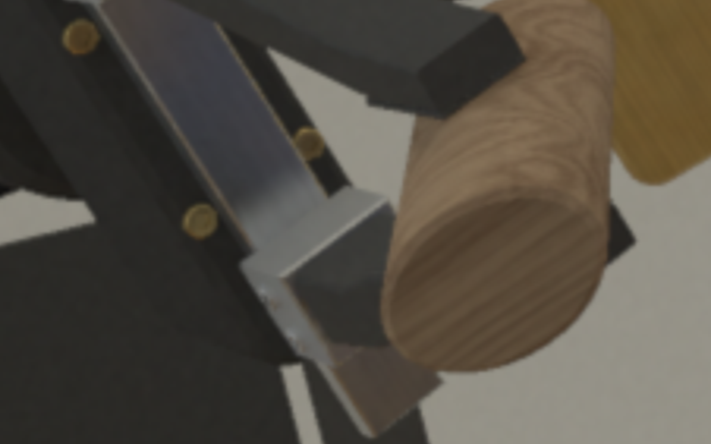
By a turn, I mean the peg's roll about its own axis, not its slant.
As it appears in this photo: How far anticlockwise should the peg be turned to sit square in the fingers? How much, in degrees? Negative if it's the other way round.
-7
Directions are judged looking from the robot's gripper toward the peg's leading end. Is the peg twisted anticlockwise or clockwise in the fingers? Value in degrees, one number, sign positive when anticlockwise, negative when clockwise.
-7
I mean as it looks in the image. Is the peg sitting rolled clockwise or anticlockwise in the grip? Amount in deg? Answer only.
anticlockwise, 7°
